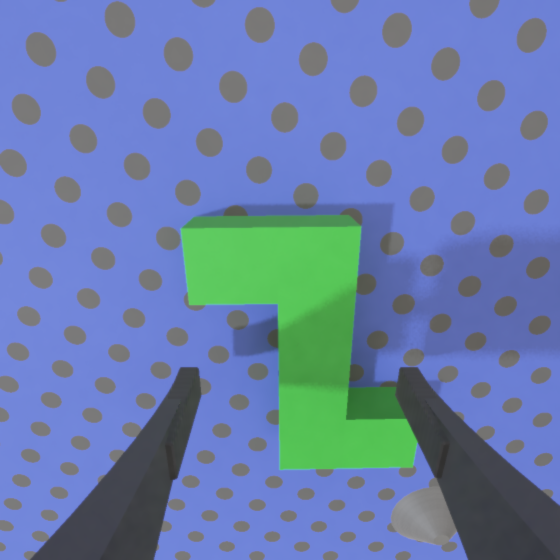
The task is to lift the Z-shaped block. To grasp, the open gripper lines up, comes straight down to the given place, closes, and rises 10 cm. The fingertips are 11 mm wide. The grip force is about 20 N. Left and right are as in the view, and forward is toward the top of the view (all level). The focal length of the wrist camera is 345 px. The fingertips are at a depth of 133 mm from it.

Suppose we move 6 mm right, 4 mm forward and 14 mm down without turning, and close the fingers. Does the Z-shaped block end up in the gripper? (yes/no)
yes

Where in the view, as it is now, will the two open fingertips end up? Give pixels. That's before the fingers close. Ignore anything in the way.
(219, 352) and (400, 352)
